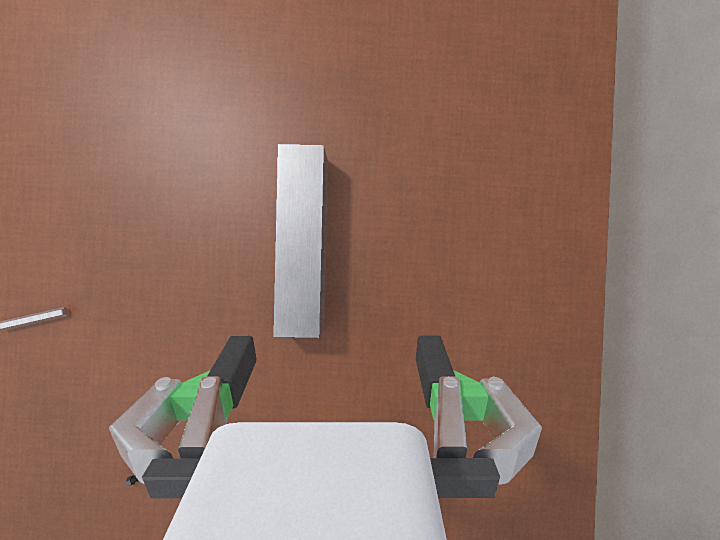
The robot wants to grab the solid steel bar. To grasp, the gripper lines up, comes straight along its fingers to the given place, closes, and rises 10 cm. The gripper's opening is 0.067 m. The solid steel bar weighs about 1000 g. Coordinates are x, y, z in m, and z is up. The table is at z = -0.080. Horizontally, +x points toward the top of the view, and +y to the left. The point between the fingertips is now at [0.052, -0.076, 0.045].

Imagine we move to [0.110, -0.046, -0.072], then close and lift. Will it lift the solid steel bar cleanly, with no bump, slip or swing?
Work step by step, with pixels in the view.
Open fingertips: [263, 237] and [351, 237]
Their height above the table: 0.008 m
Way in: clear.
The fingers overlap it by 0.028 m from their tips.
Width at the pads: 0.031 m
Once gripped, the pads press on it head-on.
Weight: about 1000 g
Center of mass: [302, 242]
The pads can hold that.
Answer: Yes.

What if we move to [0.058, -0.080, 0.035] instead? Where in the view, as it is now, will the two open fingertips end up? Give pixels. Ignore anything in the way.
[271, 328] and [421, 328]

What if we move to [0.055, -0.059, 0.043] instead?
[216, 339] and [375, 339]

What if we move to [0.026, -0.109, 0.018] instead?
[340, 388] and [474, 388]

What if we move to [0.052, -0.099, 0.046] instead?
[312, 349] and [473, 348]
